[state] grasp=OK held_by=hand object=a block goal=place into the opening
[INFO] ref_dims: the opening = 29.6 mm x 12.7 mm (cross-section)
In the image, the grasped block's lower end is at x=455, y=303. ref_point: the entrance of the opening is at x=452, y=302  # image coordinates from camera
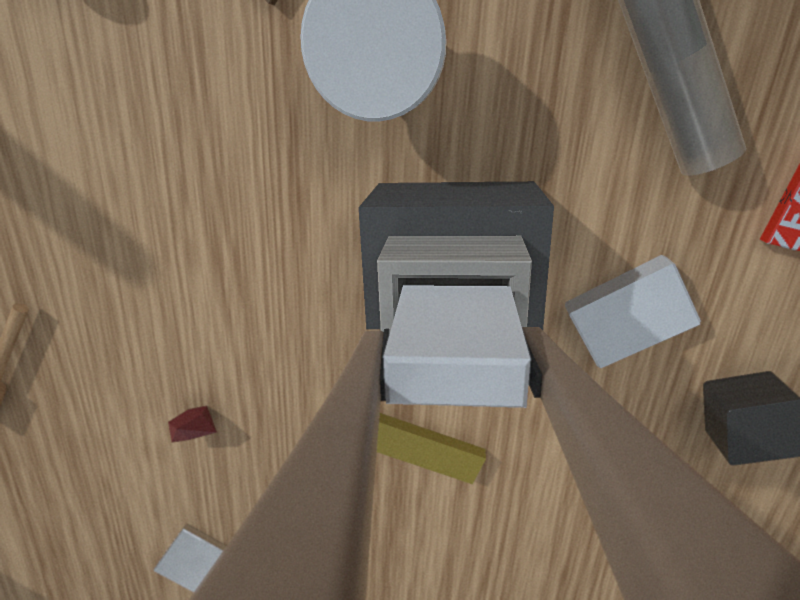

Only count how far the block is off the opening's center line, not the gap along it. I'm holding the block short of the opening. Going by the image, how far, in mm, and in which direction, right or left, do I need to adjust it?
0.8 mm, left

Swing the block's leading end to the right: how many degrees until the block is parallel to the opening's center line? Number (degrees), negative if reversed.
0

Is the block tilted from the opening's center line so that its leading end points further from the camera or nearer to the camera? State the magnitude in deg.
0°
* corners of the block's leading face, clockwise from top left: x=407, y=287, x=506, y=288, x=504, y=319, x=407, y=318
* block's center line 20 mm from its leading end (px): x=455, y=336
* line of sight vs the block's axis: 22°
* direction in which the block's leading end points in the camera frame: [0.09, -0.39, 0.92]
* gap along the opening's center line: 1.3 mm
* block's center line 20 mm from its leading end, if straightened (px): x=455, y=337
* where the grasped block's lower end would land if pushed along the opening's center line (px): x=455, y=301
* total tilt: 0°
